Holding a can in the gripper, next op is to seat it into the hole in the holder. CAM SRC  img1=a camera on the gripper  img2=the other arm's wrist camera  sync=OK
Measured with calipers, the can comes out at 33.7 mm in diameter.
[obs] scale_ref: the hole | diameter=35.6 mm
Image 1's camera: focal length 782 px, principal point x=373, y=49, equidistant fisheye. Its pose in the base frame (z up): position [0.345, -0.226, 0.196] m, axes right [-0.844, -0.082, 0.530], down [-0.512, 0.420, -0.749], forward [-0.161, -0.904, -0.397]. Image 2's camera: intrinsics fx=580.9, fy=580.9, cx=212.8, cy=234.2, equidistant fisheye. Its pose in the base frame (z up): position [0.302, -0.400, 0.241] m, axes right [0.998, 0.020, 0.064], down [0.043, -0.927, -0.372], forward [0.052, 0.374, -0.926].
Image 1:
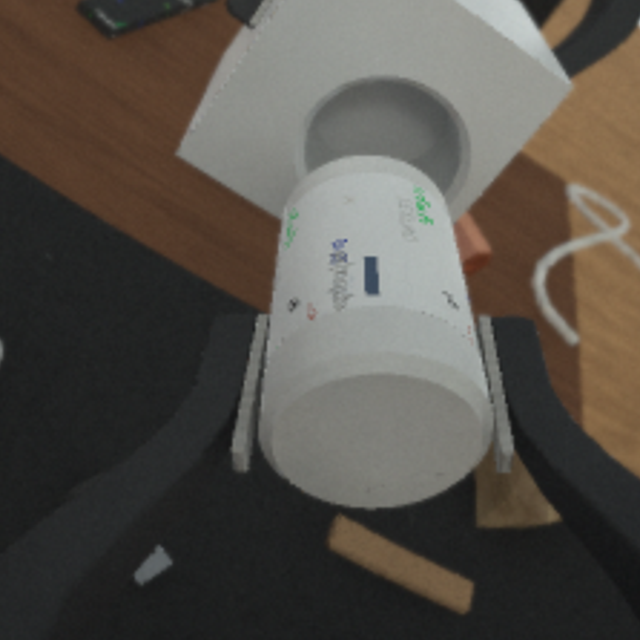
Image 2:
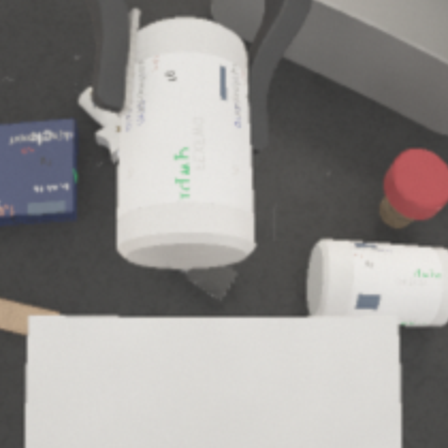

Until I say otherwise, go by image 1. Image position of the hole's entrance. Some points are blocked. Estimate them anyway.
x=382, y=158

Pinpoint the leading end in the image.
x=365, y=223

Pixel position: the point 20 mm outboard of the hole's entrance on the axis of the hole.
x=384, y=205

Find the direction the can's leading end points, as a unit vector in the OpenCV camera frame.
[-0.04, -0.34, 0.94]

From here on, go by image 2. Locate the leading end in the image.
x=186, y=257

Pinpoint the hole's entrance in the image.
x=182, y=337

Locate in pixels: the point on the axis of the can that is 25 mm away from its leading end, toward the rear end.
x=185, y=161

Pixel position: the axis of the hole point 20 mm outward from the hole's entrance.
x=182, y=252

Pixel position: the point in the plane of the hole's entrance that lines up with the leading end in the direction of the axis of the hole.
x=185, y=339

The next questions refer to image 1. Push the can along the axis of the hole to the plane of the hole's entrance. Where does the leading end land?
x=365, y=175

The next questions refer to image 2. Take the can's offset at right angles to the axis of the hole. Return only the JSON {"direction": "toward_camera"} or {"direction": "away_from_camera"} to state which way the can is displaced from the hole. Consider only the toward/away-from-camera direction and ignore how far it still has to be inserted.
{"direction": "away_from_camera"}

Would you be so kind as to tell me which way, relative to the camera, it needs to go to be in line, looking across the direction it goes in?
Toward the camera

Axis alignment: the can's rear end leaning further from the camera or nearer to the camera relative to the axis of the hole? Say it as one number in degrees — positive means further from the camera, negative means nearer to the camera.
-1

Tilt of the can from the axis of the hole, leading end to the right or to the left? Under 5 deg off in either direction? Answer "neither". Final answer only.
neither

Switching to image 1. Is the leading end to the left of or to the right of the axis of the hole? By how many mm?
Left, 3.9 mm
